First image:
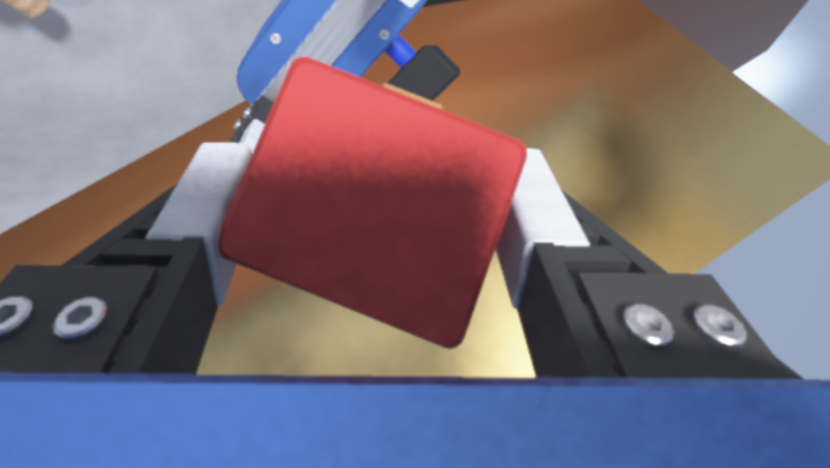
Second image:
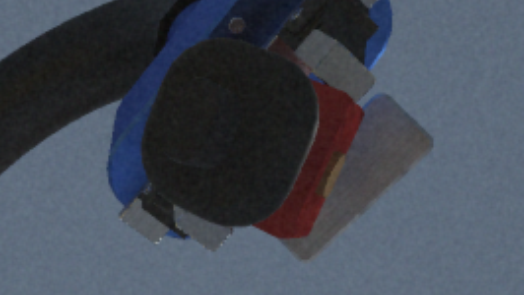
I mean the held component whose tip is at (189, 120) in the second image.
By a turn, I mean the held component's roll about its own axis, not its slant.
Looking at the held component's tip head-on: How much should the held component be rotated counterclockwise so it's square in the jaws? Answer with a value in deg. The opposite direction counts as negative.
-20.4
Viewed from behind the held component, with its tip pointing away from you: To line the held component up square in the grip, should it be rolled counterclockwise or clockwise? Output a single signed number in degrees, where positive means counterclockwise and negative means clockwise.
20.4
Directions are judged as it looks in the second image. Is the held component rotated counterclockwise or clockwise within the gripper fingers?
Counterclockwise
